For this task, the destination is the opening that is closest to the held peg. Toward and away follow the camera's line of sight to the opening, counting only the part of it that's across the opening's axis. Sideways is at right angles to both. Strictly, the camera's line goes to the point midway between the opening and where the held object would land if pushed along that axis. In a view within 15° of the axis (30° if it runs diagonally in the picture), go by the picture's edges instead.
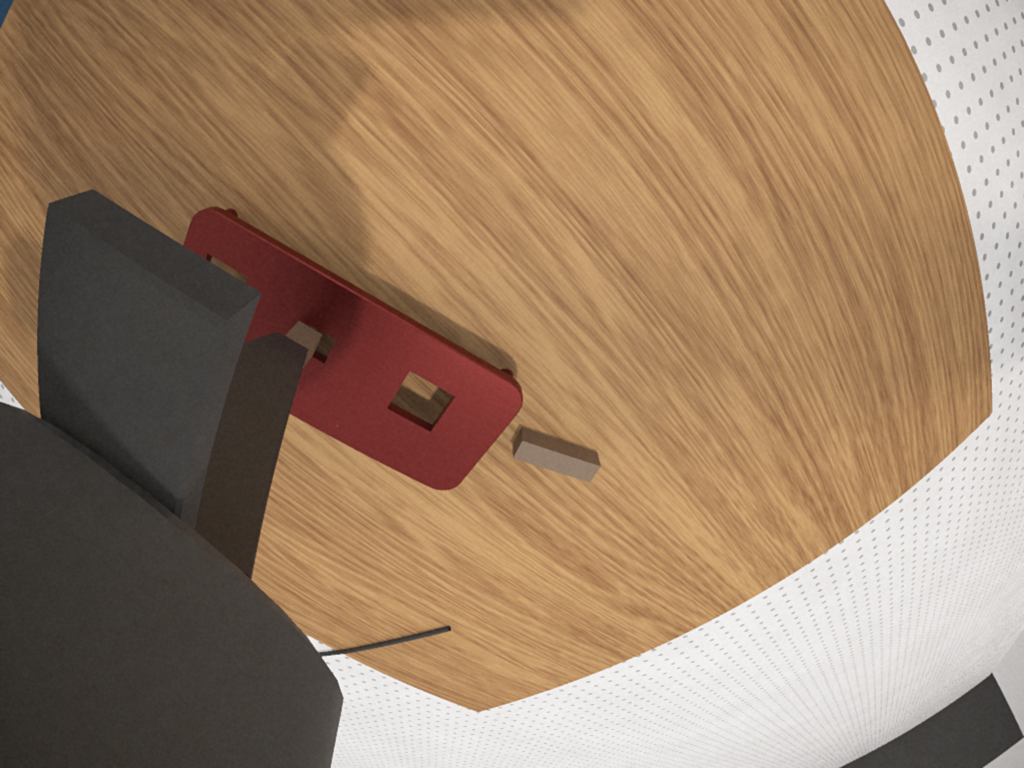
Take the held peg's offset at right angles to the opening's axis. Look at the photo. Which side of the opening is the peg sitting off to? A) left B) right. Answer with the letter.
A
